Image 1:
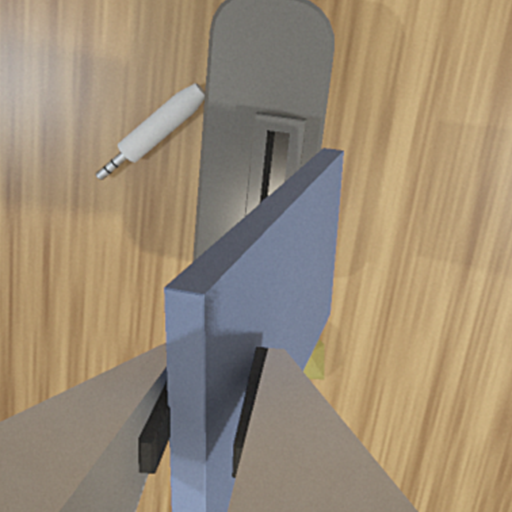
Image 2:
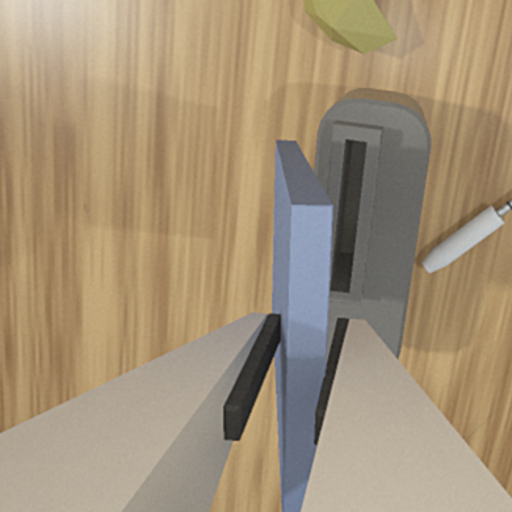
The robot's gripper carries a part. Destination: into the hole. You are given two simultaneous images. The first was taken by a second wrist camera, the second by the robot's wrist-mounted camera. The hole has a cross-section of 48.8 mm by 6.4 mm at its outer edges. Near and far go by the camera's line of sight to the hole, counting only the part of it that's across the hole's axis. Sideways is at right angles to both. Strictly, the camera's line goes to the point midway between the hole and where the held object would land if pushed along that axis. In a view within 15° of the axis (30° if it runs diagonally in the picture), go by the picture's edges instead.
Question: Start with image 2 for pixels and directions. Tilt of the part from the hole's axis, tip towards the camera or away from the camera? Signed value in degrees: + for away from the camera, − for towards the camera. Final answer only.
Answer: +10

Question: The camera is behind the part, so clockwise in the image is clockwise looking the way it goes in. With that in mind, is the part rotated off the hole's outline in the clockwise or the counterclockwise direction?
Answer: It's rotated off in the counterclockwise direction.
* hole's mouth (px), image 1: (269, 215)
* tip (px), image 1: (327, 235)
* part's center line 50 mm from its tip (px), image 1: (267, 324)
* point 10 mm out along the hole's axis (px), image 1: (266, 224)
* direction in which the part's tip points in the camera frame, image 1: [0.21, -0.34, 0.92]
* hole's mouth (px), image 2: (347, 219)
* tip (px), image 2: (283, 225)
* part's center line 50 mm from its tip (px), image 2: (293, 286)
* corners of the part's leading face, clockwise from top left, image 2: (275, 139), (295, 140), (290, 304), (271, 305)
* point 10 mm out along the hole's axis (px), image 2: (344, 229)
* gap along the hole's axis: 12.2 mm
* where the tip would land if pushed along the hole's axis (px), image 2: (291, 212)
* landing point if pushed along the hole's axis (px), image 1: (327, 222)
